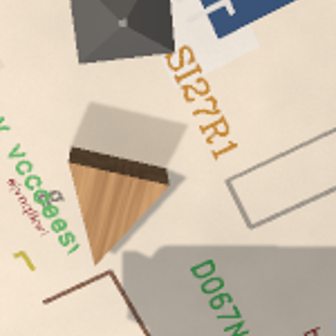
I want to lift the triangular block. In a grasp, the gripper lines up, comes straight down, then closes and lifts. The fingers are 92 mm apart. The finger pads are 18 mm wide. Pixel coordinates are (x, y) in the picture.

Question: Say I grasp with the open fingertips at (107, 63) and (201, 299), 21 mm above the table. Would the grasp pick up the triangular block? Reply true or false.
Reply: false
